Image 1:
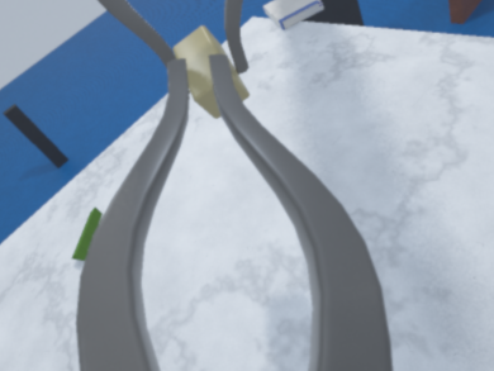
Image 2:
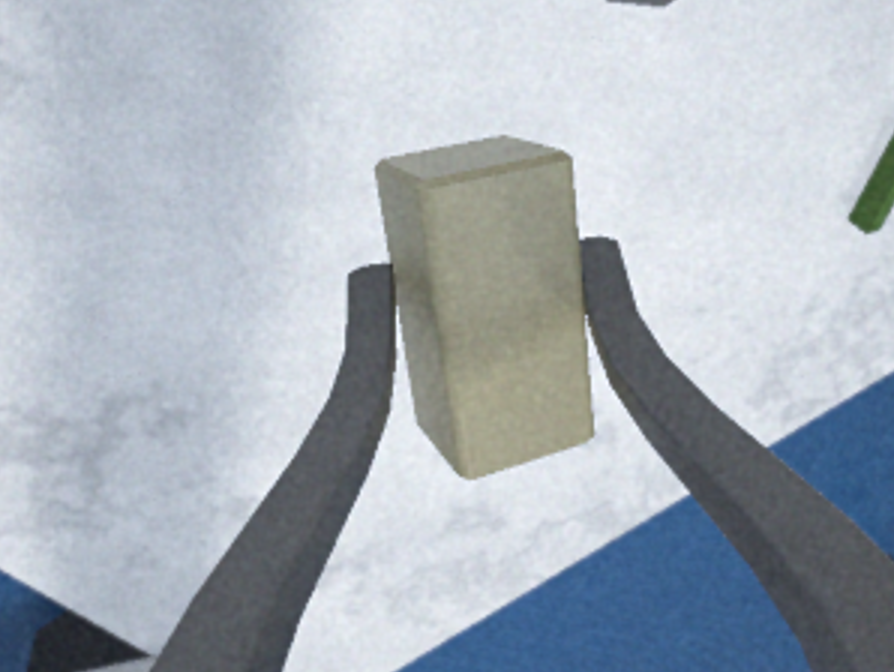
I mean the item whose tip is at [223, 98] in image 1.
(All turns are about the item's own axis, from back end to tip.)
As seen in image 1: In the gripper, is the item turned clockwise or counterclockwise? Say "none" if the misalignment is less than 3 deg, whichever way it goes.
counterclockwise
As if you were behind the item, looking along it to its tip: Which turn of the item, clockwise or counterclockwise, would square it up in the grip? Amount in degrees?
21 deg counterclockwise
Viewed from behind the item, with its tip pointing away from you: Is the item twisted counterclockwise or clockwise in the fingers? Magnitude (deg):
21 deg clockwise
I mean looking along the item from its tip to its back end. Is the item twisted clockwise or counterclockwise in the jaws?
counterclockwise
